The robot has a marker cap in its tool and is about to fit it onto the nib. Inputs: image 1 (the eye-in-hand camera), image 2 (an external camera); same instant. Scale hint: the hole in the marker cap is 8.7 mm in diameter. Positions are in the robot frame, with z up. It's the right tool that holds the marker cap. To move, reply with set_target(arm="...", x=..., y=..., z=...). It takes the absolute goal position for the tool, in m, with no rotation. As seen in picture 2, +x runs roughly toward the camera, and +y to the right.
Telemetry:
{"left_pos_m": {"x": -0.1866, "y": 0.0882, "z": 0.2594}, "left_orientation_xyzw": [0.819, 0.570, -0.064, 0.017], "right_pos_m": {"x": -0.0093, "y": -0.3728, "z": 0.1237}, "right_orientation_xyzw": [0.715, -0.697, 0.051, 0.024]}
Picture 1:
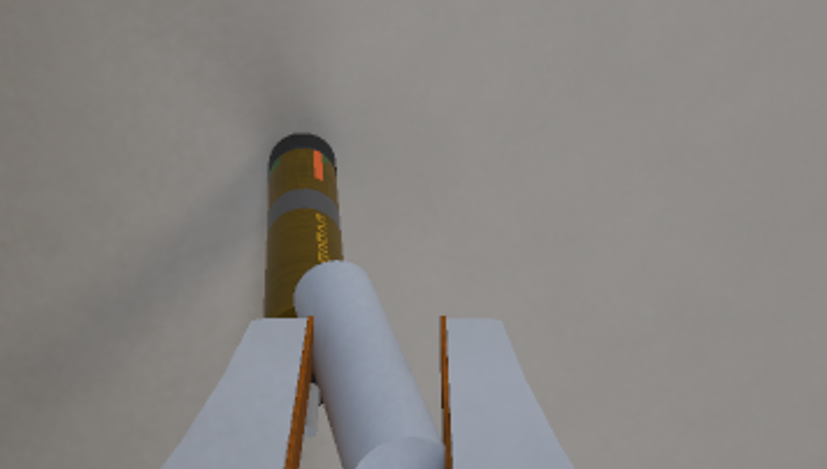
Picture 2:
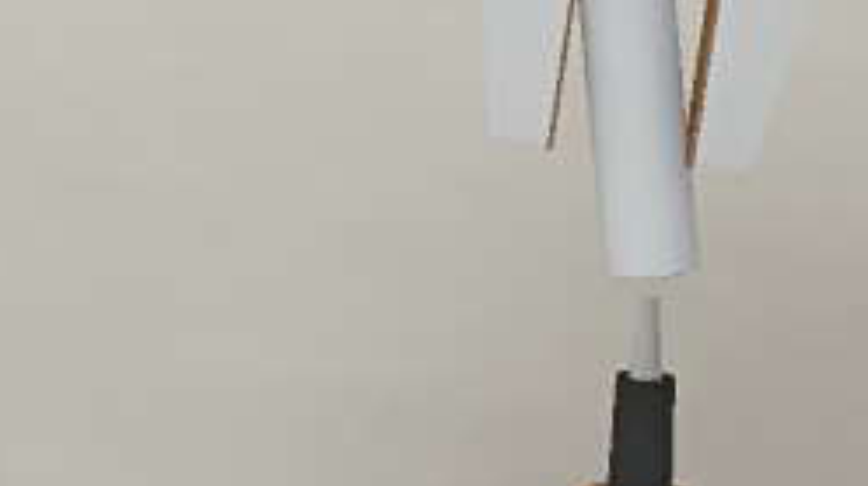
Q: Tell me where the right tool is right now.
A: {"x": -0.0093, "y": -0.3728, "z": 0.1237}
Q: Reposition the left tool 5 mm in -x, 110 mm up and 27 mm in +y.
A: set_target(arm="left", x=-0.1916, y=0.1152, z=0.3694)
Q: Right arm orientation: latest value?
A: [0.715, -0.697, 0.051, 0.024]
